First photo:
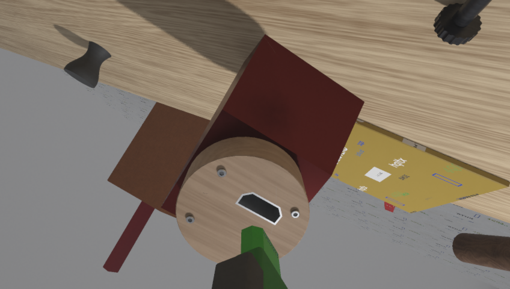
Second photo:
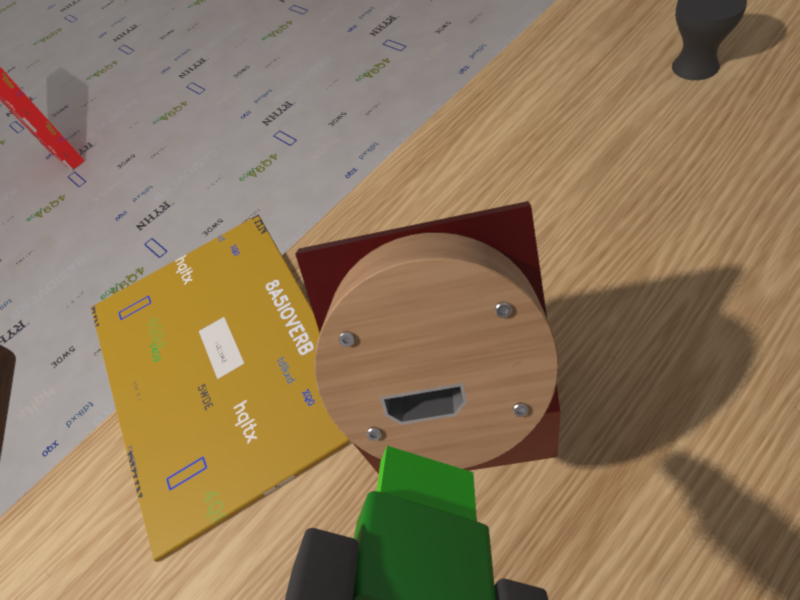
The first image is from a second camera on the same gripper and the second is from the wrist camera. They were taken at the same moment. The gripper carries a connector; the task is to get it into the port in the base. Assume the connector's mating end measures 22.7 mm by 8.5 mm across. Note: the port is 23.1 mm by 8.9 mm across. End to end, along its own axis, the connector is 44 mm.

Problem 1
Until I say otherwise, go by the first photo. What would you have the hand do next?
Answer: Roll the connector 31 deg counterclockwise, as seen from its tail end. Then push it straight in.
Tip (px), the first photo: (261, 244)
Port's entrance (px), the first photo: (261, 207)
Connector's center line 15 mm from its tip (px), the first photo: (263, 270)
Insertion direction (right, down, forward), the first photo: [0.00, -0.39, 0.92]
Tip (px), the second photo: (424, 470)
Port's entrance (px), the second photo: (424, 405)
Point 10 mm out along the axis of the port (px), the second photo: (424, 425)
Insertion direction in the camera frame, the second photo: [0.04, -0.38, 0.92]
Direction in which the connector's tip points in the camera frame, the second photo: [0.07, -0.39, 0.92]
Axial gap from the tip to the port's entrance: 29.3 mm
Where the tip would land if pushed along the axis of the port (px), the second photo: (425, 405)
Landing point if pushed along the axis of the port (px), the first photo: (261, 207)
